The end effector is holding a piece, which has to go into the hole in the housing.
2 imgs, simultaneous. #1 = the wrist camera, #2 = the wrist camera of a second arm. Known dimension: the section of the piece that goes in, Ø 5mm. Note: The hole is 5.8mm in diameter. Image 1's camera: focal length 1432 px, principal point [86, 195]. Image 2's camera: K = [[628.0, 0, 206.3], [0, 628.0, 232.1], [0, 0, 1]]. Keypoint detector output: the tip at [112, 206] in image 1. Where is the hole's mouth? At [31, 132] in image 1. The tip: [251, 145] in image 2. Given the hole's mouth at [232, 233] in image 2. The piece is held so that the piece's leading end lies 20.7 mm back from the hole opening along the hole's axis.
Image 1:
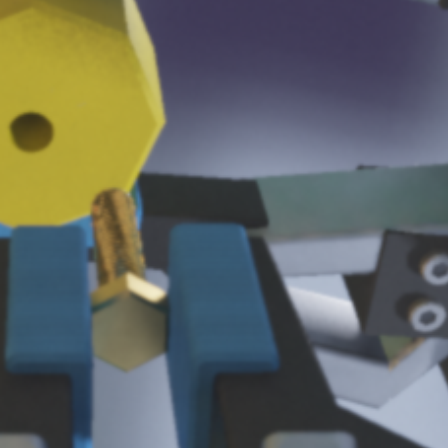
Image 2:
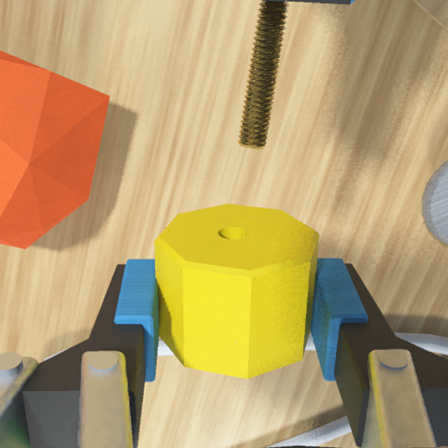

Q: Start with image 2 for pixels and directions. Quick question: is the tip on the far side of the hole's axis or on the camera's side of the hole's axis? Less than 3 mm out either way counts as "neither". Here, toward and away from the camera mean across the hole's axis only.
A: camera's side

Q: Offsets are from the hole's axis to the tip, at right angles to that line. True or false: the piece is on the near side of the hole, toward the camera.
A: True

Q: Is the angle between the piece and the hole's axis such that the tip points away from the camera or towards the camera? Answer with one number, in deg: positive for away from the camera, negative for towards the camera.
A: -0.7

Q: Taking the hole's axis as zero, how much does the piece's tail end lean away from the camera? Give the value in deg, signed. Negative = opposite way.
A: +0.7

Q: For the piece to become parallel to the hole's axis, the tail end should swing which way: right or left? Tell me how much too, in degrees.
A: left, 7.0°

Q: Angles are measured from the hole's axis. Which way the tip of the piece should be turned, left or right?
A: It should be turned to the right.

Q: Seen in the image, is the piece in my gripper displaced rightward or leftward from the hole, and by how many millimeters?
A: Rightward, 3.0 mm

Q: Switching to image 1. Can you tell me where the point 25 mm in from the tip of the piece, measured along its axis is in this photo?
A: [125, 312]

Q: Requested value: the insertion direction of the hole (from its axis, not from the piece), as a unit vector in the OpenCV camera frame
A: [-0.03, -0.51, 0.86]

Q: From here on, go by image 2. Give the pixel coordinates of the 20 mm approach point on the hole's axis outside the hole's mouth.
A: [234, 134]

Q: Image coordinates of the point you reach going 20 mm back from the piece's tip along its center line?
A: [271, 23]

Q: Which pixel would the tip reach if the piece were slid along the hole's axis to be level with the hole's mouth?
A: [247, 253]

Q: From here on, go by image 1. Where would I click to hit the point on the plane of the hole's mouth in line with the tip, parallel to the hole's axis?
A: [104, 120]
